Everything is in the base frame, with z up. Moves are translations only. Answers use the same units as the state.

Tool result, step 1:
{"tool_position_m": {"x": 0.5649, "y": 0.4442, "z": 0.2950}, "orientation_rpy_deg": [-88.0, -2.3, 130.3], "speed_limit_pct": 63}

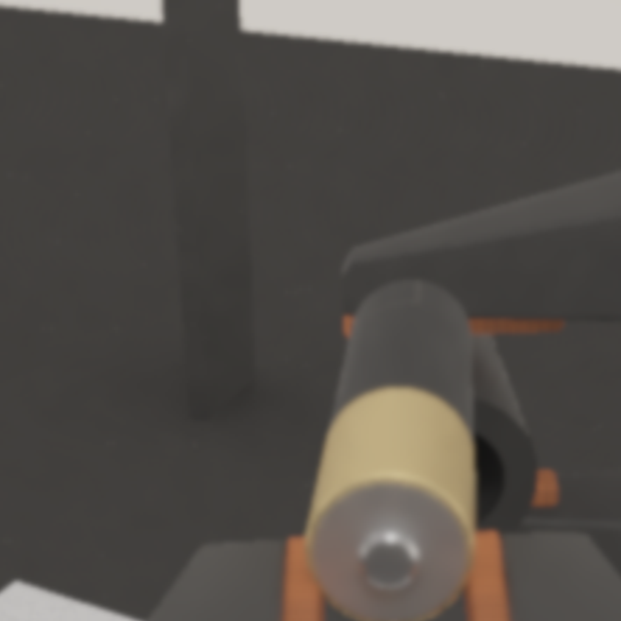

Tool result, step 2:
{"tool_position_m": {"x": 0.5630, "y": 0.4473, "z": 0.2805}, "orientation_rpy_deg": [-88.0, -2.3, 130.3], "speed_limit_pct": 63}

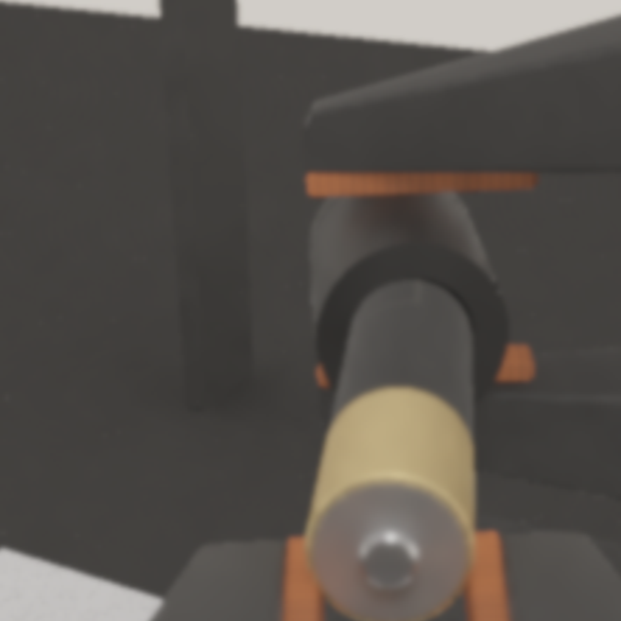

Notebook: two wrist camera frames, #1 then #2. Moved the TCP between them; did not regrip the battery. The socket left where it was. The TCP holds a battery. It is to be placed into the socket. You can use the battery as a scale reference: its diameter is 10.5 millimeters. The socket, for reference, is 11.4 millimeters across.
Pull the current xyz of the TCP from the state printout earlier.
{"x": 0.5630, "y": 0.4473, "z": 0.2805}
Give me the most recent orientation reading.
[-88.0, -2.3, 130.3]
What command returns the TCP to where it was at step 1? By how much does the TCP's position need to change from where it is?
{"x": 0.0019, "y": -0.0031, "z": 0.0145}
